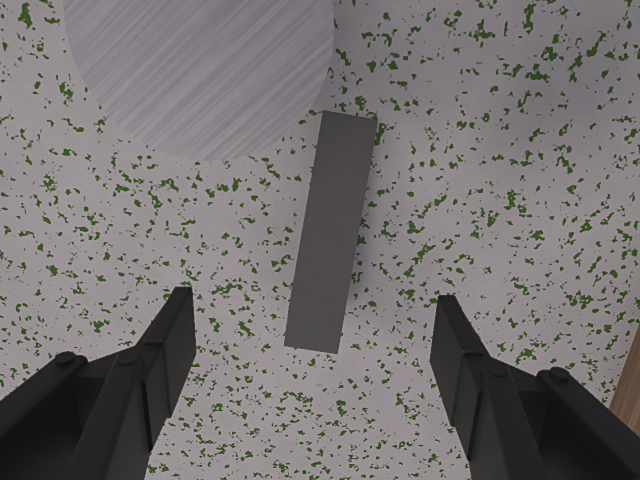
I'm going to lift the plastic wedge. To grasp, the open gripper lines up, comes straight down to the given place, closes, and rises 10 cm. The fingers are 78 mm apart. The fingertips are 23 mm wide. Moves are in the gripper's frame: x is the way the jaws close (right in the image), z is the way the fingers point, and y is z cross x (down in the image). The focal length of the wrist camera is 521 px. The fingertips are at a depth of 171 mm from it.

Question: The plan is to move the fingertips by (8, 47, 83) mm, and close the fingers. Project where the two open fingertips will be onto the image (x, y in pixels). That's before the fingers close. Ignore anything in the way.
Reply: (253, 318) and (406, 323)

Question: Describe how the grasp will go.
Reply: It's held firmly, and lifts cleanly.

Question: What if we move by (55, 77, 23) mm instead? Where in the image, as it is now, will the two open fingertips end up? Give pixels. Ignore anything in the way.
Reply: (348, 455) and (531, 460)

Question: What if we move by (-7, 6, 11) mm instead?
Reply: (182, 317) and (404, 324)

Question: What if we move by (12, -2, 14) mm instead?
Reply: (238, 296) and (460, 304)

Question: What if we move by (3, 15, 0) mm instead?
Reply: (207, 360) and (437, 368)

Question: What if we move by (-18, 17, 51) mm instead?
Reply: (182, 292) and (363, 298)

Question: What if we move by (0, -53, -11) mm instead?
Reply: (174, 170) and (463, 179)

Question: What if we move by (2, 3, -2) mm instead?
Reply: (200, 332) and (440, 340)

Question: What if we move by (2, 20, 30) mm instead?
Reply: (221, 326) and (418, 332)
